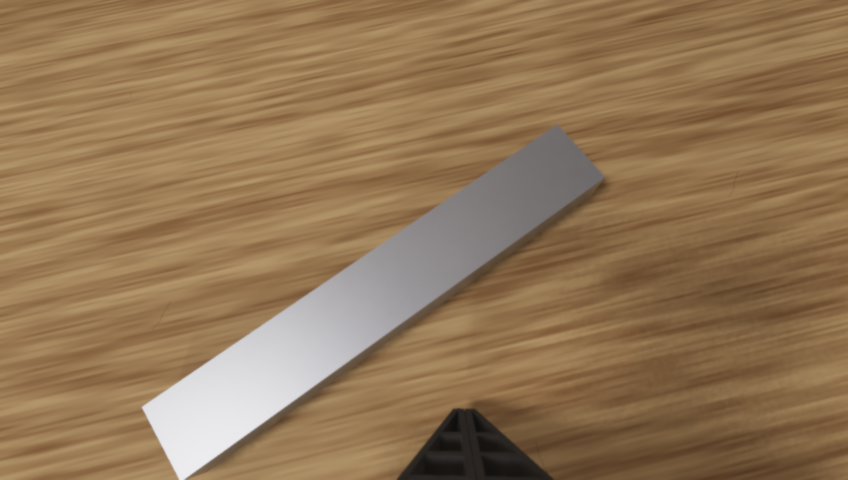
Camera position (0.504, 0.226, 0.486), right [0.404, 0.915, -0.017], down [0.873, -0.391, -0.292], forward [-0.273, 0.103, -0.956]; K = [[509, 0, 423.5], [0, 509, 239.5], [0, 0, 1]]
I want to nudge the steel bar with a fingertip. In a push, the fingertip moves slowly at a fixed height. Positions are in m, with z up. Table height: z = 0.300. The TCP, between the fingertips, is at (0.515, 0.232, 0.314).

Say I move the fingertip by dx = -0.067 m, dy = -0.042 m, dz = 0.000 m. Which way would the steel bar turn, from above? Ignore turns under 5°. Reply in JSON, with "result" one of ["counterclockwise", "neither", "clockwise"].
{"result": "clockwise"}

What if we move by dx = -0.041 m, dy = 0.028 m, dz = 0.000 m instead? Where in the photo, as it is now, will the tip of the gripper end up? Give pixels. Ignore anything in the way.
(487, 270)

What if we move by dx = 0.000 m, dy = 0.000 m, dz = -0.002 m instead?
(463, 418)

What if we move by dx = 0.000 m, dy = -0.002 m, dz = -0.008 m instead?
(456, 420)

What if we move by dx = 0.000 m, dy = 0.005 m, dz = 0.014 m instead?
(482, 413)
